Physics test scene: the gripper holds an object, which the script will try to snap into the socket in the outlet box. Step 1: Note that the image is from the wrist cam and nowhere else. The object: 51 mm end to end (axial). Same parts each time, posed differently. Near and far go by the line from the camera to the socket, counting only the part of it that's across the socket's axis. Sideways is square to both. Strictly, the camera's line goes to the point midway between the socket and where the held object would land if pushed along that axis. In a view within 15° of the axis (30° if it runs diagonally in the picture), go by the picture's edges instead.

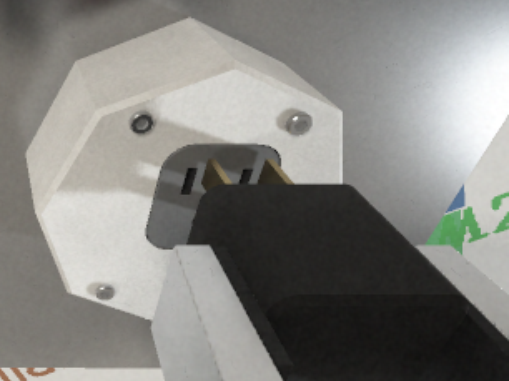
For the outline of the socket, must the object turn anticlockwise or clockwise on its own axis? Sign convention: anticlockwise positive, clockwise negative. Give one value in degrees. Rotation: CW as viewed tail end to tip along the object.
-1
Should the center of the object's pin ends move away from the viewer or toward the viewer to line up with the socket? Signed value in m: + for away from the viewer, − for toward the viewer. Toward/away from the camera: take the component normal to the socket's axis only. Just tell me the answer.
0.001
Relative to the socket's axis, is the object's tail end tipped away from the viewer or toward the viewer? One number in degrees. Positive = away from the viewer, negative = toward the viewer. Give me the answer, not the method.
0
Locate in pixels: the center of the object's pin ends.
(229, 189)

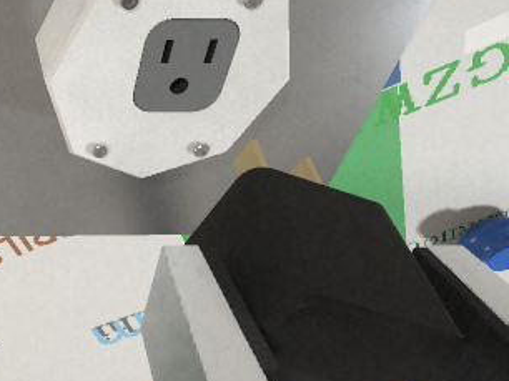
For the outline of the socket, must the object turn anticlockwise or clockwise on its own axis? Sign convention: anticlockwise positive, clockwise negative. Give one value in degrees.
16
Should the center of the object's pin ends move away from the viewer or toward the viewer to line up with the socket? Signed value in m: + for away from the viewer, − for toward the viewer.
0.001
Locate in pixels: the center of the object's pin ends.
(256, 176)

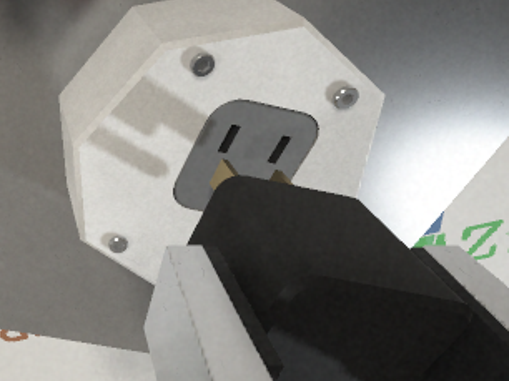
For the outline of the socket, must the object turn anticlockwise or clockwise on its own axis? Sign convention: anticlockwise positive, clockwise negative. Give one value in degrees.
-1
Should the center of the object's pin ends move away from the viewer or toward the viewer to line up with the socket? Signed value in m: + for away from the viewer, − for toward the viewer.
0.000
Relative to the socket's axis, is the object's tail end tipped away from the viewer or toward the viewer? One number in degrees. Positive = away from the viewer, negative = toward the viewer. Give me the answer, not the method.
-2
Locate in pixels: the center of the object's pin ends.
(234, 195)

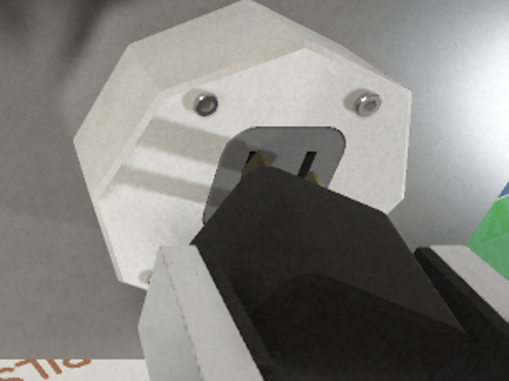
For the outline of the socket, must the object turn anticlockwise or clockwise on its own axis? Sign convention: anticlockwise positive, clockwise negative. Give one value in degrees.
19
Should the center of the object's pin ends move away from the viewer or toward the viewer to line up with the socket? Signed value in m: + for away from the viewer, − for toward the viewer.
0.002
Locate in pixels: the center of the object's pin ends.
(262, 189)

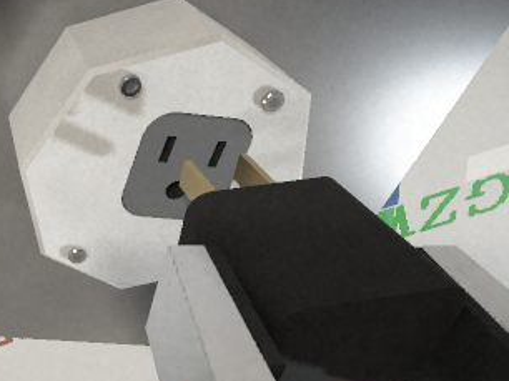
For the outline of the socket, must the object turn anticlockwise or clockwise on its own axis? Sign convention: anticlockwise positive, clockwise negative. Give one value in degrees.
-11
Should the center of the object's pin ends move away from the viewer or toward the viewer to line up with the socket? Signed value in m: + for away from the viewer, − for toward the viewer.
0.002
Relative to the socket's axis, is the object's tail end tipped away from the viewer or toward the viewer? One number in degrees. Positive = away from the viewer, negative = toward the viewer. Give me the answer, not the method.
4
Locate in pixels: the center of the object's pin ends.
(206, 187)

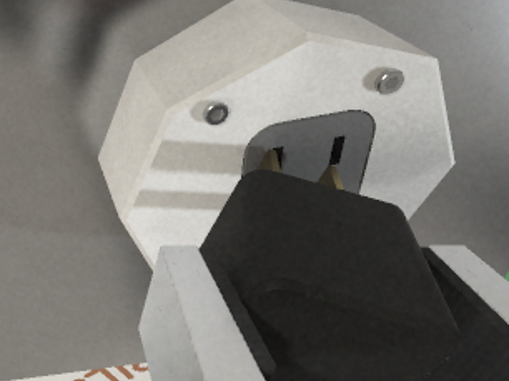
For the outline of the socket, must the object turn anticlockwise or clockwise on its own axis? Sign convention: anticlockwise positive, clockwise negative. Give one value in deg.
21
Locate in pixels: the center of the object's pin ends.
(282, 187)

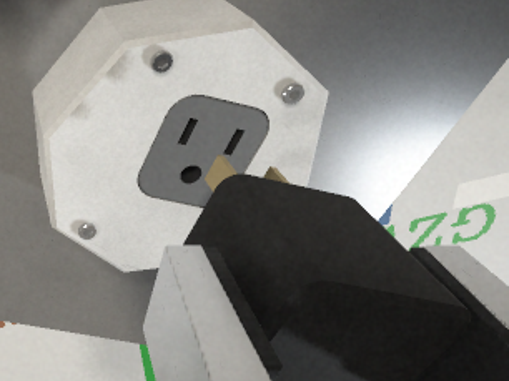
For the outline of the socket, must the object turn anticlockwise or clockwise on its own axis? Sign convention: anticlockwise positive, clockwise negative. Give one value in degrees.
0
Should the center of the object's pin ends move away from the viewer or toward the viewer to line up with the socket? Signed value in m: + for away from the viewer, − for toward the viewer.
0.000
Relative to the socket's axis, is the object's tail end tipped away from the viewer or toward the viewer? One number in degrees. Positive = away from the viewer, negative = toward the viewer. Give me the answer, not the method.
0
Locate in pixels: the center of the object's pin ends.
(227, 191)

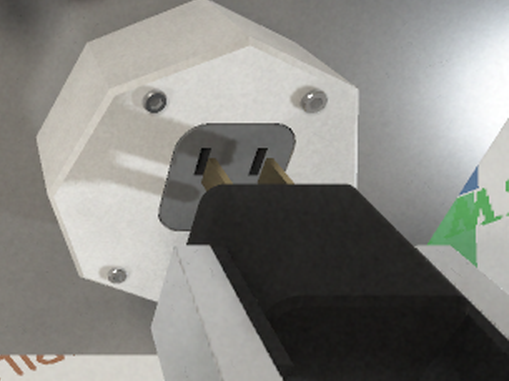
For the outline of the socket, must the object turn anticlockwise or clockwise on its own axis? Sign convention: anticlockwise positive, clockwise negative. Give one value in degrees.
0
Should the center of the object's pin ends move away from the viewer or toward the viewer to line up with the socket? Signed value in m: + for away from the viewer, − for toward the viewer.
0.000
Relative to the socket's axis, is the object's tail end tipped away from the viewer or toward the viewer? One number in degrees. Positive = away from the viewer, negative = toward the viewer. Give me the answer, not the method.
0
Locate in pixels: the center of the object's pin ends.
(229, 189)
